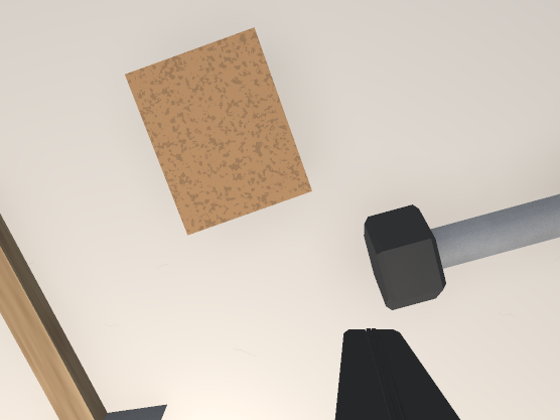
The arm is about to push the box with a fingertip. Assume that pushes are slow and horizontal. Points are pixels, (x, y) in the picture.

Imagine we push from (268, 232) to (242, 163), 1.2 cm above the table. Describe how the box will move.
It slides along with almost no turn.
